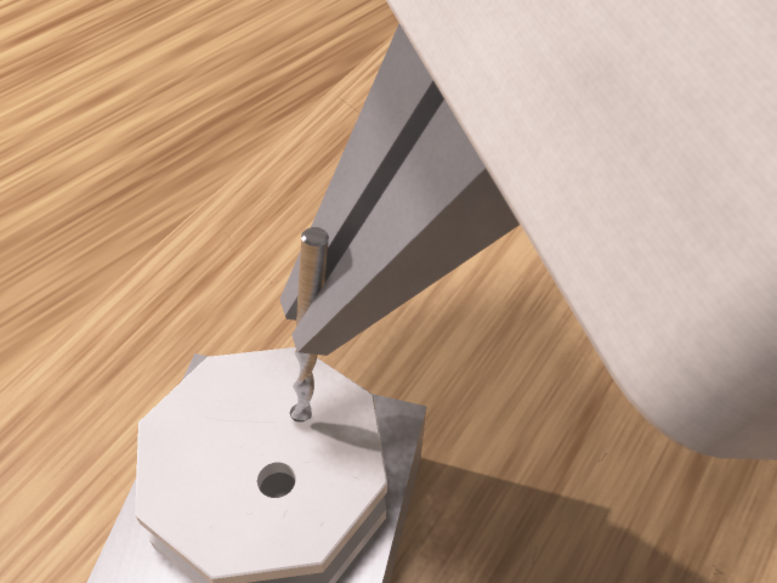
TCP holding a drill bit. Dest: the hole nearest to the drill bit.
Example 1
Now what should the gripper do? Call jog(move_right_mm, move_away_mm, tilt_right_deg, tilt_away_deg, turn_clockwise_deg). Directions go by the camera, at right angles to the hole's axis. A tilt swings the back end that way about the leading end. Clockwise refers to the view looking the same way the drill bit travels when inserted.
jog(0.0, 2.3, -6, -2, 0)
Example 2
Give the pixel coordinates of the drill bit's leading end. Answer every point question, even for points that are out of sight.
x=301, y=416
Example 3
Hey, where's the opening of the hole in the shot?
x=300, y=412
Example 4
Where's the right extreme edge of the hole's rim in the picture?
x=311, y=411
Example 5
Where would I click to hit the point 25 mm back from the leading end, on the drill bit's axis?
x=306, y=353
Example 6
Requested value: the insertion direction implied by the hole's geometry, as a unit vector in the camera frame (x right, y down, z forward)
[-0.01, 0.60, 0.80]
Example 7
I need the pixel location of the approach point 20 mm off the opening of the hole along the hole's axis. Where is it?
x=294, y=367
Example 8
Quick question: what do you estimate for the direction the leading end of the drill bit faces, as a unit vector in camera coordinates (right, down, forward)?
[-0.11, 0.64, 0.76]
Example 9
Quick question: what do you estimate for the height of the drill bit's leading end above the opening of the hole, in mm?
2
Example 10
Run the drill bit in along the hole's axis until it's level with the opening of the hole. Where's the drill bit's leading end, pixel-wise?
x=301, y=420
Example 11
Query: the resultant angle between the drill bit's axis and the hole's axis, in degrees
7
